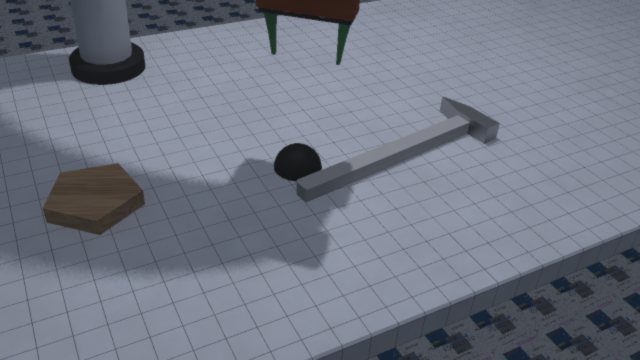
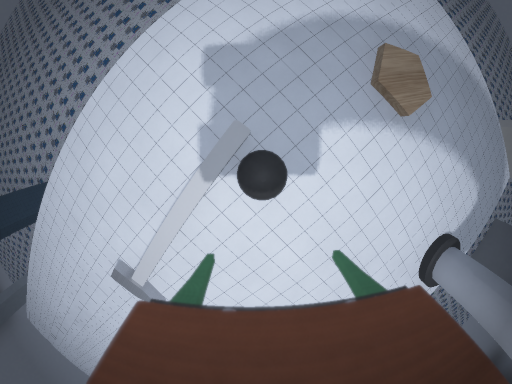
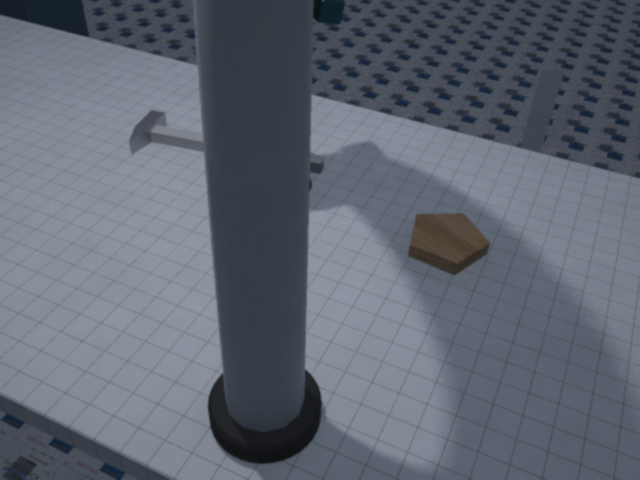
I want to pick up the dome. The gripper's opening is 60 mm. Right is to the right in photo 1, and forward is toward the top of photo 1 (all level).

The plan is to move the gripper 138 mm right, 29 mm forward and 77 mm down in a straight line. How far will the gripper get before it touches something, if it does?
All the way
